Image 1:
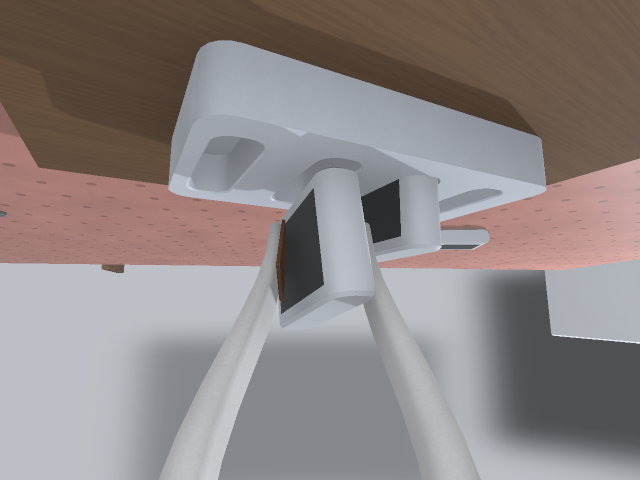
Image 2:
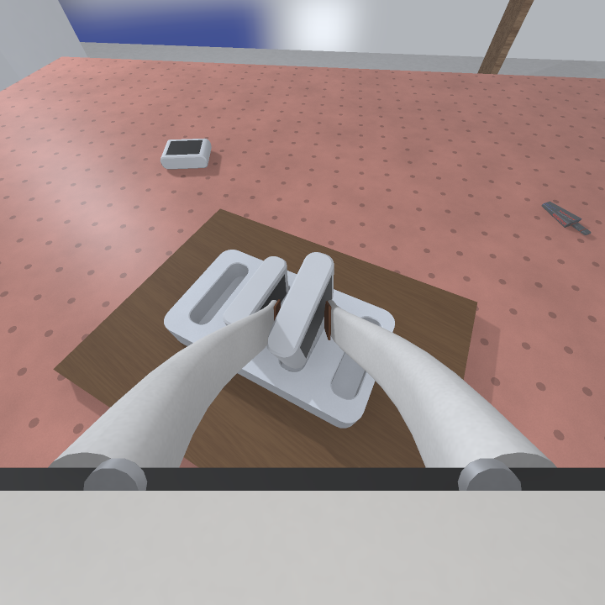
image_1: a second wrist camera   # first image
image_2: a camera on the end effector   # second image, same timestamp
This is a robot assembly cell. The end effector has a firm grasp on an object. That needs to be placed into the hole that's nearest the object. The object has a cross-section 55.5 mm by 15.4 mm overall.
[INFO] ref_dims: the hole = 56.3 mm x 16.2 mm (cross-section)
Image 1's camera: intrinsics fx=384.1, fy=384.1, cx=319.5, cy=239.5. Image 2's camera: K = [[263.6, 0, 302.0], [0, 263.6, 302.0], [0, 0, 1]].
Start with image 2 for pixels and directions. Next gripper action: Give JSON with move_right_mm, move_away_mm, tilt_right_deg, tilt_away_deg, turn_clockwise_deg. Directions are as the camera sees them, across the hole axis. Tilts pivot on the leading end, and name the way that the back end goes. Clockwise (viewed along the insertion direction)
{"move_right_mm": -0.1, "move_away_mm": -0.2, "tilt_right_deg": 5, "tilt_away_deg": 12, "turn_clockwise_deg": 3}
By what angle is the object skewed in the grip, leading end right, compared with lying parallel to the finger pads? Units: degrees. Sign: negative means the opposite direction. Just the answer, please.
6
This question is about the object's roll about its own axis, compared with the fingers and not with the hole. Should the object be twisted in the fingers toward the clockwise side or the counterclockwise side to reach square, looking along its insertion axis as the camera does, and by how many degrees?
the counterclockwise side, 24 degrees
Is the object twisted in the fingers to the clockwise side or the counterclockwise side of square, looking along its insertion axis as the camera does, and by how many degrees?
the clockwise side, 24 degrees
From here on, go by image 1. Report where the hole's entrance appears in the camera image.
x=311, y=185
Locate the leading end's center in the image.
x=310, y=204
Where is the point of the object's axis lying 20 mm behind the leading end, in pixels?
x=315, y=252
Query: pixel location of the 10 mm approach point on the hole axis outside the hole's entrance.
x=310, y=210
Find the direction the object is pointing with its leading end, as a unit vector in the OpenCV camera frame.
[-0.10, -0.92, 0.37]
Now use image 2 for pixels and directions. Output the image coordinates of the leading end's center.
x=308, y=325
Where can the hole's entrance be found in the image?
x=307, y=331
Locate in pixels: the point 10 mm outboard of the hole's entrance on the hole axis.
x=308, y=323
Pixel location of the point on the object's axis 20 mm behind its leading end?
x=305, y=315
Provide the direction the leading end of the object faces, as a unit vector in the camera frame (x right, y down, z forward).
[0.10, 0.36, 0.93]
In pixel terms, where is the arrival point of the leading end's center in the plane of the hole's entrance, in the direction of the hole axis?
x=308, y=330
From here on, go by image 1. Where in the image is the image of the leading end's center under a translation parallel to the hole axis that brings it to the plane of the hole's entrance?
x=310, y=185
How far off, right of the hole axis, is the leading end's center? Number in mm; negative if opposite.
-0.1
